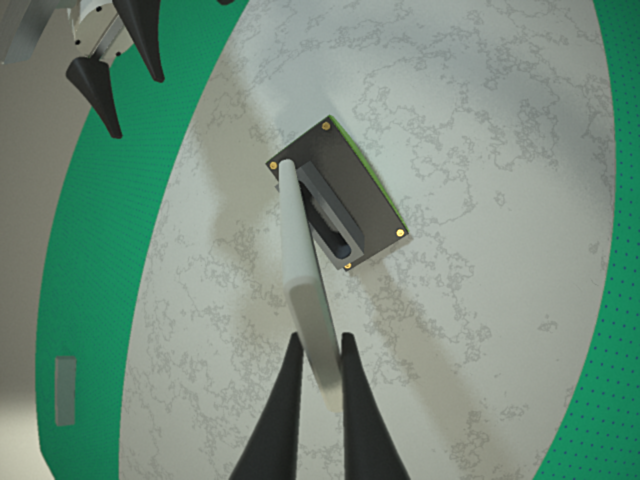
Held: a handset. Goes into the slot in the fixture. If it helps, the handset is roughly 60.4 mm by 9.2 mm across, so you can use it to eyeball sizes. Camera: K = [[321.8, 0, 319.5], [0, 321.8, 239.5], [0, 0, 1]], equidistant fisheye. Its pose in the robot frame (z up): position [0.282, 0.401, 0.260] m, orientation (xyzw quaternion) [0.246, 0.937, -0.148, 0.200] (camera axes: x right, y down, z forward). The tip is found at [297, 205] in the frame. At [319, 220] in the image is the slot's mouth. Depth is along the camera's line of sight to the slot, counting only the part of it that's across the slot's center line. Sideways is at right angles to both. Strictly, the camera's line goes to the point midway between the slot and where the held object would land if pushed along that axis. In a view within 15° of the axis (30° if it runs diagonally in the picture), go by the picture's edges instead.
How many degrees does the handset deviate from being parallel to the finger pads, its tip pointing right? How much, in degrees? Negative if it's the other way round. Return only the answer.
-8.1

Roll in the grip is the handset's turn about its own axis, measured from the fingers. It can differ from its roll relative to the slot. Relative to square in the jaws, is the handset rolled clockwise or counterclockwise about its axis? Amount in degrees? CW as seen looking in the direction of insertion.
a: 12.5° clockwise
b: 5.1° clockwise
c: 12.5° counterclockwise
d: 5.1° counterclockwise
c

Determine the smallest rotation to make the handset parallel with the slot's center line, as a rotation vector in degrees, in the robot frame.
[14, 6, -4]

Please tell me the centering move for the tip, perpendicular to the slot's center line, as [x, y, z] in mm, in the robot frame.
[-1.1, 15.2, -10.9]

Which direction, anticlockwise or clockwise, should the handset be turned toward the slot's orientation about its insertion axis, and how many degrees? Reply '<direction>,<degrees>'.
anticlockwise,24.1

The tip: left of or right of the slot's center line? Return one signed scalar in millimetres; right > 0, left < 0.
-17.7

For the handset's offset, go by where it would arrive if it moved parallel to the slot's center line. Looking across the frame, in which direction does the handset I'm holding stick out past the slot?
To the left.

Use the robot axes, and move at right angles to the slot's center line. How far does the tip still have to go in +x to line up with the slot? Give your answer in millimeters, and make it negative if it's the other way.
-1.1

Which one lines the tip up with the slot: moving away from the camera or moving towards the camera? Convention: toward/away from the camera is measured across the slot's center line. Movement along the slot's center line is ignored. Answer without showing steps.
Away

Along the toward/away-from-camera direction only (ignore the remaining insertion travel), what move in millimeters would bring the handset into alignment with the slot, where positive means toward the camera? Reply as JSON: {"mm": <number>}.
{"mm": -6.3}
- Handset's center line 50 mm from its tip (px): [303, 243]
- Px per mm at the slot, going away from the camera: 1.4
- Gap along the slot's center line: 17.2 mm
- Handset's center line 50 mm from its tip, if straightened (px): [276, 231]
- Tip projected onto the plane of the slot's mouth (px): [302, 199]
